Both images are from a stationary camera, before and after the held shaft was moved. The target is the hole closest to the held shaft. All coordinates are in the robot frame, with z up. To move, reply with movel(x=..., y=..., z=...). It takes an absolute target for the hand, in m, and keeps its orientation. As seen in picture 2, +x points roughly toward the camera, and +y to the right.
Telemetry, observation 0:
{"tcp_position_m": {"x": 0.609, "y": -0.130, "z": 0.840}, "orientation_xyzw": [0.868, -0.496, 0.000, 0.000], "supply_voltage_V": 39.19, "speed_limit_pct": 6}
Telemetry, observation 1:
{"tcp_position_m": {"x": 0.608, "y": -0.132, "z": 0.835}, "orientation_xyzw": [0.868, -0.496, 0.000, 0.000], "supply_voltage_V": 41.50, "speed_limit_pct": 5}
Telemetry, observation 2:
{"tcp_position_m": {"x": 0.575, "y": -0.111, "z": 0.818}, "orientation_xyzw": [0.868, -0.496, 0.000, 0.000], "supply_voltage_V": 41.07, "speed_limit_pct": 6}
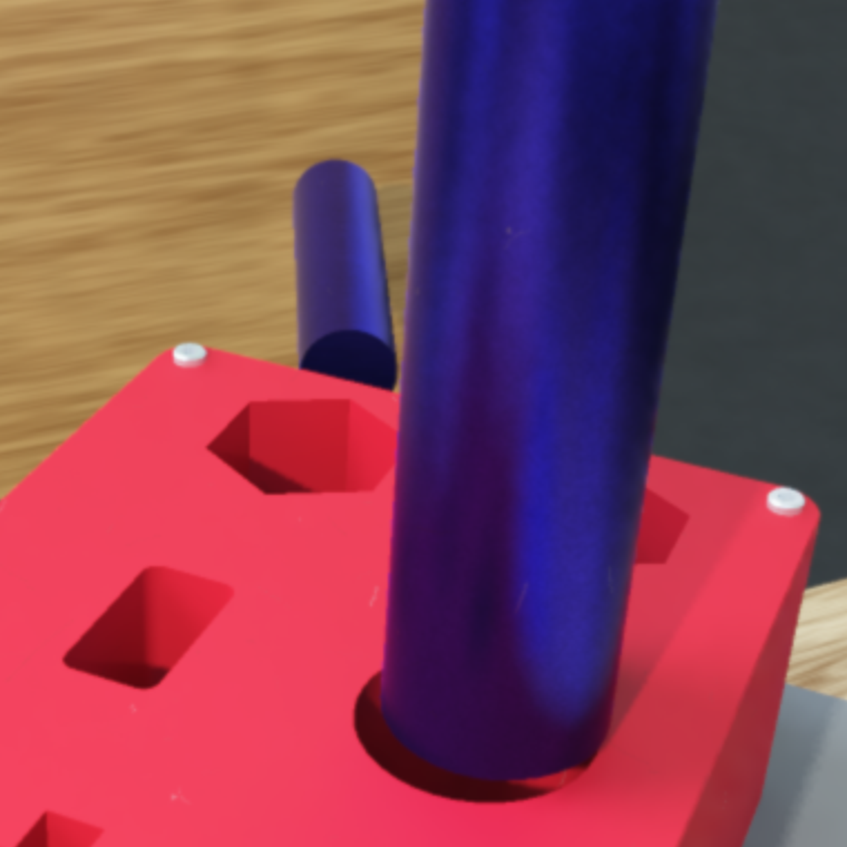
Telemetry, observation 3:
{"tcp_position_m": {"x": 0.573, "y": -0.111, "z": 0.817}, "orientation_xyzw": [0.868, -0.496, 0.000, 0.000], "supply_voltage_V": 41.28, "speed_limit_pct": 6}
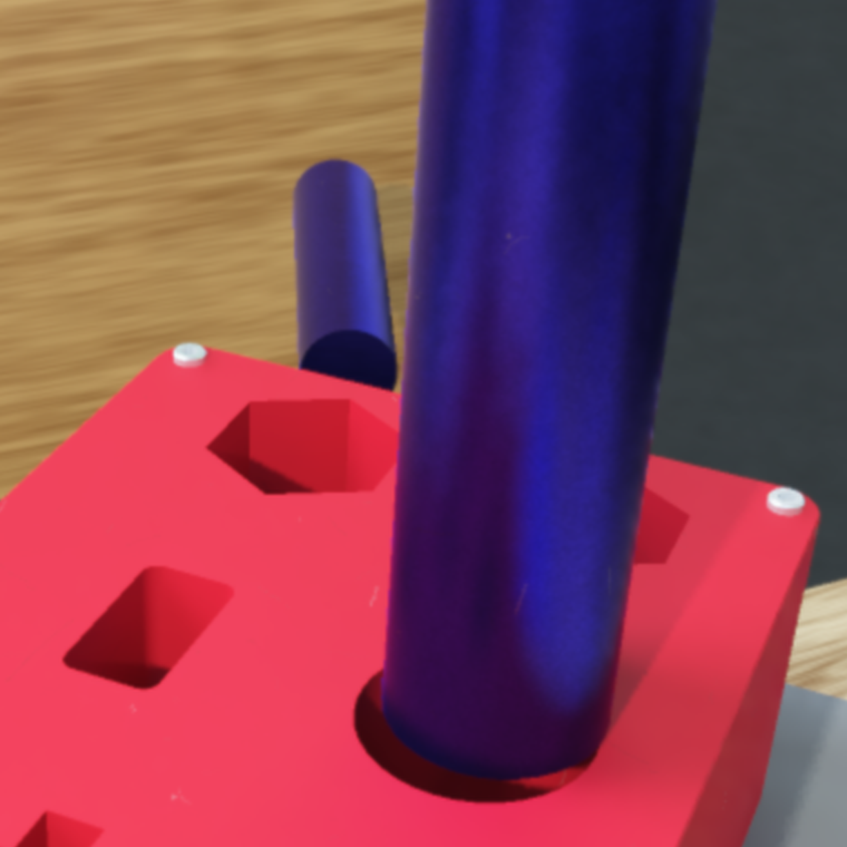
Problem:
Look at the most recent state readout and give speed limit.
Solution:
6%
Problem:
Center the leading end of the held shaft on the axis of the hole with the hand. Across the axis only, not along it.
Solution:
movel(x=0.576, y=-0.113, z=0.817)
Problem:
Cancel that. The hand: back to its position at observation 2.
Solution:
movel(x=0.575, y=-0.111, z=0.818)
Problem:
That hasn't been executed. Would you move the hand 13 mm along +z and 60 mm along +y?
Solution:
movel(x=0.573, y=-0.051, z=0.830)
